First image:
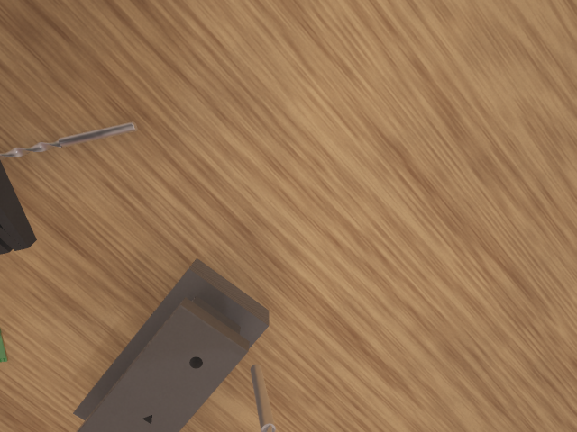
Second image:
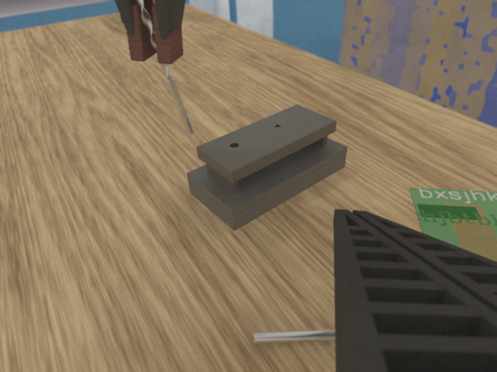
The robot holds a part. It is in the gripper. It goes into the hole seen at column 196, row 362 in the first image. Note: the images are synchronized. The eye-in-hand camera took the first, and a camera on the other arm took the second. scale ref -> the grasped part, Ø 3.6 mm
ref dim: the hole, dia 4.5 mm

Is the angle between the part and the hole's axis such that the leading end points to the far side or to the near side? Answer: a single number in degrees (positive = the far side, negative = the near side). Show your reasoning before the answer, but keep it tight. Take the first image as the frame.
Leading end at (255, 368)
20 mm back along its center line: (263, 409)
If it were straight, that would be at (252, 417)
The difference has a component of 9.4 px to the near side
At about 3.3 px/mm, that's 9.4 / 3.3 = 2.8 mm
Its tail end leans asin(2.8 / 20) = 8° that way, so its leading end points to the far side
So: 8

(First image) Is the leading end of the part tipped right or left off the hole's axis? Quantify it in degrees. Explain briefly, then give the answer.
Leading end at (255, 368)
20 mm back along its center line: (263, 409)
If it were straight, that would be at (252, 417)
The difference has a component of 9.4 px right
At about 3.73 px/mm, that's 9.4 / 3.73 = 2.5 mm
Its tail end leans asin(2.5 / 20) = 7° that way, so its leading end points left
So: Left, 7°

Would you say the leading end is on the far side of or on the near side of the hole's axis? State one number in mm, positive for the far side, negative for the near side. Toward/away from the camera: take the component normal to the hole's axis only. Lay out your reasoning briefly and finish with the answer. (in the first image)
The first image: leading end at (255, 368), hole at (196, 362)
The second image: leading end at (190, 132), hole at (234, 145)
Let g be the gap along the axis, d the offset away from the first image's camera, and s the offset to the right in the first image
s ≈ 19.9 mm
In the first image it looks -3.2 mm out along the axis: 0.6 g + 0.79 d - 0.11 s = -3.2
In the second image it looks 7.4 mm out along the axis: 0.86 g + 0.45 d + 0.24 s = 7.4
Solving: g = 6.2 mm, d = -6.0 mm
So: -6.0

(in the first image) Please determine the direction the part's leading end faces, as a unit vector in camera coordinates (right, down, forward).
[-0.21, -0.07, 0.98]

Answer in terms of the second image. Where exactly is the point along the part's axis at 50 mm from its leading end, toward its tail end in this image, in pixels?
(150, 28)

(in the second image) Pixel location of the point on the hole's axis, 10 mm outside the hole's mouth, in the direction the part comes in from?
(232, 126)

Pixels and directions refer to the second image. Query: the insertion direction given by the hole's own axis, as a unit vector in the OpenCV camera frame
[0.05, 0.80, 0.60]

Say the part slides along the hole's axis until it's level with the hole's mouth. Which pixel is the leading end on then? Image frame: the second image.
(192, 143)

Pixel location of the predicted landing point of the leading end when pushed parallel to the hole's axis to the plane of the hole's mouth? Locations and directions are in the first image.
(256, 357)

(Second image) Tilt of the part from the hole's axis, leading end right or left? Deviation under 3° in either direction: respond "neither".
Right

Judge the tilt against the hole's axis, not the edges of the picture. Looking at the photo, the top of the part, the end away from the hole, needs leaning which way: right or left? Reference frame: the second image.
right

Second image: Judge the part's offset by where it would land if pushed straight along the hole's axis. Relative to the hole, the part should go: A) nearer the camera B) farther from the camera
A

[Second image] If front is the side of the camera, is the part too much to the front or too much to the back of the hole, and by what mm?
Too much to the back, 5.6 mm.
